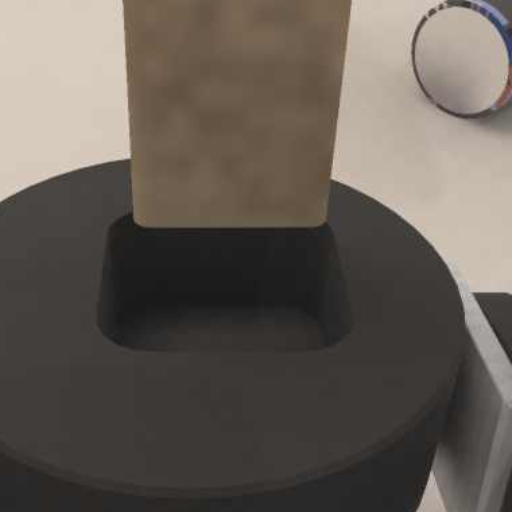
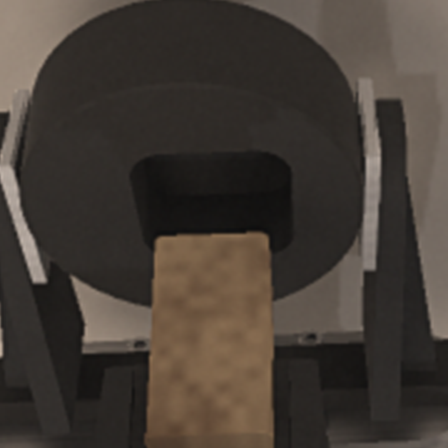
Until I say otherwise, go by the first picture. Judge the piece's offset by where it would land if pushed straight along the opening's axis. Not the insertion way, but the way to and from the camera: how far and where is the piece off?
0.9 mm too close to the camera
